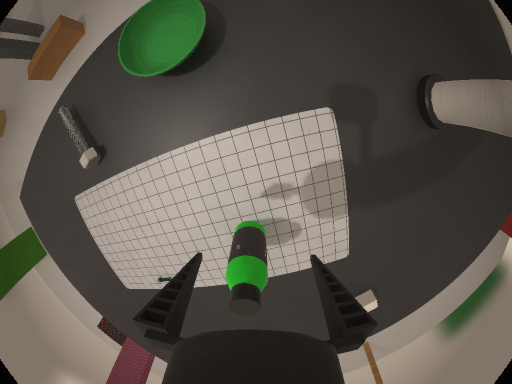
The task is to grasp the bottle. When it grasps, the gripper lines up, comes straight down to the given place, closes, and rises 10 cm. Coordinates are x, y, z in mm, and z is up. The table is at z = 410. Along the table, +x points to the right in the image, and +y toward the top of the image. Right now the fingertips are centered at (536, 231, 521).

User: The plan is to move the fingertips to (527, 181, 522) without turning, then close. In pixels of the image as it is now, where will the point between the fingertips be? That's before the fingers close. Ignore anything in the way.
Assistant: (246, 297)

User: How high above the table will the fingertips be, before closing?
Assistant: 112 mm

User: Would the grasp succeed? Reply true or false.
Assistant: true
